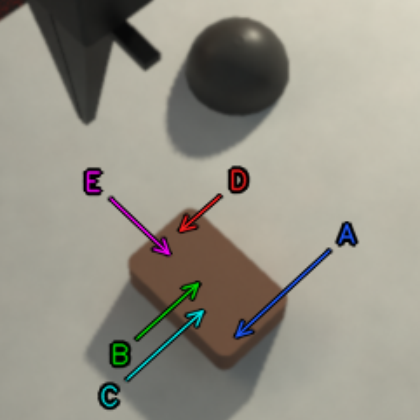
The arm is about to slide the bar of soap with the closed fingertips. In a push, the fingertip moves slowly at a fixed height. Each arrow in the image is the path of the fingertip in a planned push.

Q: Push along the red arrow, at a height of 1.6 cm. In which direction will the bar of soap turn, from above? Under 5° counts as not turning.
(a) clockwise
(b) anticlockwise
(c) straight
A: b
